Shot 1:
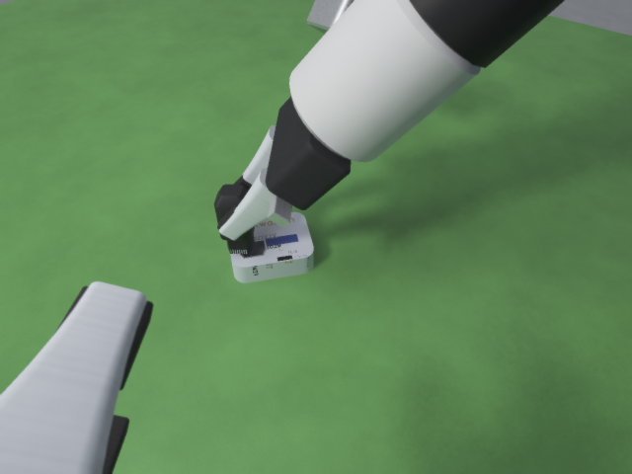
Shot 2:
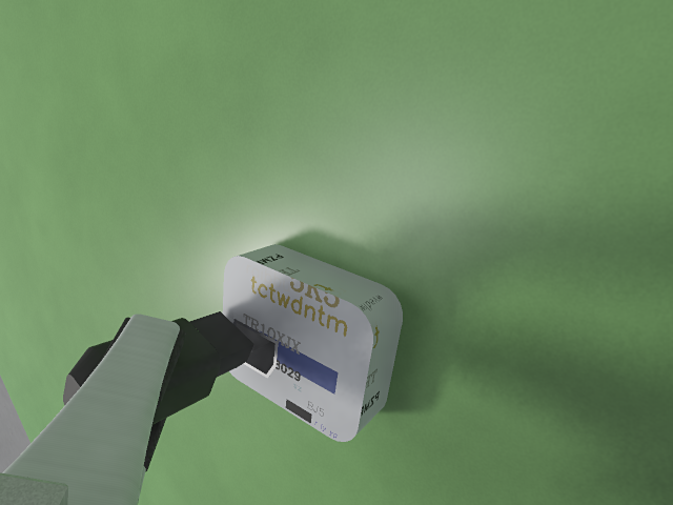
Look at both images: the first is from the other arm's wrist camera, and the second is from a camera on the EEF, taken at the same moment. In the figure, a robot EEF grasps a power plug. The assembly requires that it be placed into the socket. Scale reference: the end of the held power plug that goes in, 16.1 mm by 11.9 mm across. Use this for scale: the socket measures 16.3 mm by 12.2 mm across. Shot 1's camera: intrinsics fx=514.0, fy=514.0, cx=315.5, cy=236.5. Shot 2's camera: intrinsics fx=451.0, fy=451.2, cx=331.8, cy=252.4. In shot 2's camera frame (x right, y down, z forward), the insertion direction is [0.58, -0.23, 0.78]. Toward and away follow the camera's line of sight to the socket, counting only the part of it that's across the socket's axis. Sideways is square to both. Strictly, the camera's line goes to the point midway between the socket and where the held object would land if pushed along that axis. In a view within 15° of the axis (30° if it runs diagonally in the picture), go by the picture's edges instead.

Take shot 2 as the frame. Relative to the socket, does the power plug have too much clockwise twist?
Yes.
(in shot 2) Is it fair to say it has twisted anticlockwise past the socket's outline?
No
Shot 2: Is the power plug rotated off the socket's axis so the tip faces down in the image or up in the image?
down
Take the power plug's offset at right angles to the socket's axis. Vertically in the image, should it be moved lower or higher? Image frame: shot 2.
Lower
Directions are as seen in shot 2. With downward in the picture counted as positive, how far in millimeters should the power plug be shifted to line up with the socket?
+5.4 mm
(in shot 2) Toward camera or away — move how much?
4.9 mm toward the camera.
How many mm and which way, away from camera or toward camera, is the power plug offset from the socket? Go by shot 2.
4.9 mm away from the camera.
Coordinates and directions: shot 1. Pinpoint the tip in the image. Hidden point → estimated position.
(240, 247)
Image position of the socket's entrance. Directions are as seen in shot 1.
(252, 249)
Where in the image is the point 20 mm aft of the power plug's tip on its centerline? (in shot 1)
(236, 224)
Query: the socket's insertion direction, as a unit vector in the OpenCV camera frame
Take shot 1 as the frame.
[-0.01, 0.69, 0.73]
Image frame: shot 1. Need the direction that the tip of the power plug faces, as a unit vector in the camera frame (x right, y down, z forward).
[0.02, 0.74, 0.68]
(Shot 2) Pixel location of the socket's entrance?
(254, 349)
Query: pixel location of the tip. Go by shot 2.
(231, 341)
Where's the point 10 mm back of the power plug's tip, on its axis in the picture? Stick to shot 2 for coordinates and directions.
(205, 352)
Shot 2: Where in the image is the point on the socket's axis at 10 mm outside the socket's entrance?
(229, 363)
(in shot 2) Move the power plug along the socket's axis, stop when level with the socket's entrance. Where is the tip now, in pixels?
(237, 338)
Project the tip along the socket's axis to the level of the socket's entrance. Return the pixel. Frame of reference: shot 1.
(241, 250)
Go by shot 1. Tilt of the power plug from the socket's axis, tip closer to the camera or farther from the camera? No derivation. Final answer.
closer
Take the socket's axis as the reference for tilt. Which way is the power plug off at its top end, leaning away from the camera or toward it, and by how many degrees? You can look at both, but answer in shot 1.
Away from the camera, 4°
